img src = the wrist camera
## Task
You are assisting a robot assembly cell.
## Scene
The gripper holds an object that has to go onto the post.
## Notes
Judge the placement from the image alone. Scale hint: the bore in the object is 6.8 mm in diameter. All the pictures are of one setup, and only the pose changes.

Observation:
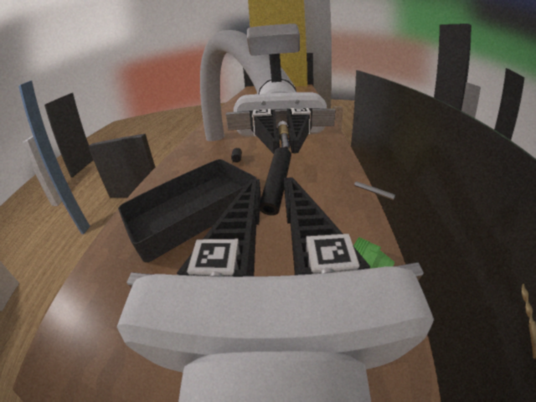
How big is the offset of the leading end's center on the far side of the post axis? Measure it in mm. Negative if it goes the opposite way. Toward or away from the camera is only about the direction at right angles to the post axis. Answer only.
-1
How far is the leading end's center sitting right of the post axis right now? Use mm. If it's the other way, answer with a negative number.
-3
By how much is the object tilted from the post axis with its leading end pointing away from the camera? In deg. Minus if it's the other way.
-13
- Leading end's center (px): (282, 153)
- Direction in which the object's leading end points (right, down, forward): [0.21, -0.78, 0.59]
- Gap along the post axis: 9 mm

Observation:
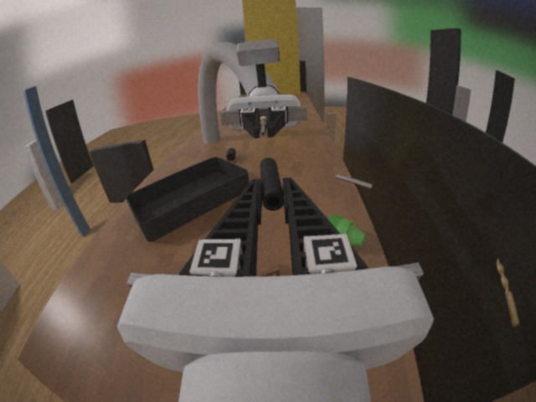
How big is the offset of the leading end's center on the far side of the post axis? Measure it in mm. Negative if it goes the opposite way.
-1
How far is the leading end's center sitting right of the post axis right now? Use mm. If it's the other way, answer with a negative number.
4
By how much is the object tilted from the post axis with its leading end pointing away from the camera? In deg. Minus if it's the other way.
2
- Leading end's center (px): (268, 165)
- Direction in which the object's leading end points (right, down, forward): [-0.06, -0.55, 0.83]
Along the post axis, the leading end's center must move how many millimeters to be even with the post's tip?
Hard to tell from this far: probably 57 to 81 mm. A closer look would help.
